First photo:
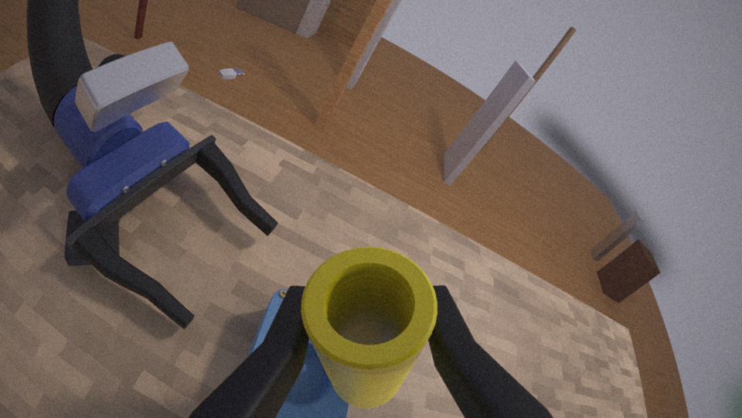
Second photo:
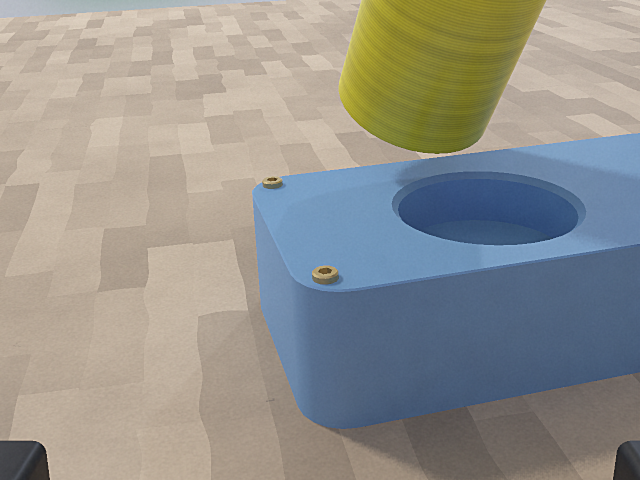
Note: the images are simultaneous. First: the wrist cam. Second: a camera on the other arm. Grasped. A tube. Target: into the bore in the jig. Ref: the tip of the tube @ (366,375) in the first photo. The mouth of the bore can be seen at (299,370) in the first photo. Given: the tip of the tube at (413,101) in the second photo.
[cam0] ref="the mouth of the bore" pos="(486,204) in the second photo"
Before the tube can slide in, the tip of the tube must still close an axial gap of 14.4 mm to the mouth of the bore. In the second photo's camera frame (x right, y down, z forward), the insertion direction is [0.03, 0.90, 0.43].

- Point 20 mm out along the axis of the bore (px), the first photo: (310,361)
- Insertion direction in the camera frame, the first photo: [-0.44, 0.64, 0.63]
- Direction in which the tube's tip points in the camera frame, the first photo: [0.00, 0.66, 0.75]
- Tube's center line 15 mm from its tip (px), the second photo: (432,49)
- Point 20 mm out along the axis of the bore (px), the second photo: (492,112)
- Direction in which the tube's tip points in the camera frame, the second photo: [-0.20, 0.66, 0.72]
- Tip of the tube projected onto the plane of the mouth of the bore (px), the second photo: (412,158)
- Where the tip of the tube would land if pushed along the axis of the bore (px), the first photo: (355,380)
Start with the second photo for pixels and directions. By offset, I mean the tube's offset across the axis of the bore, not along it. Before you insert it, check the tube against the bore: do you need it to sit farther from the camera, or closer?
Closer
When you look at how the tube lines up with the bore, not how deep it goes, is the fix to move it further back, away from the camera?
No
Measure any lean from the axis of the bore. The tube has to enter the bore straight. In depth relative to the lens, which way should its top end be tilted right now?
Away from the lens
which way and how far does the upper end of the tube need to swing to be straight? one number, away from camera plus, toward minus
+20°
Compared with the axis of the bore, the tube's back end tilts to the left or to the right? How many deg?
17° right
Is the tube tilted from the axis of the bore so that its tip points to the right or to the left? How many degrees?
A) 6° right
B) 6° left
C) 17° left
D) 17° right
C
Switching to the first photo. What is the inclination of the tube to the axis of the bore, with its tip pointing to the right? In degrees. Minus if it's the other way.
26
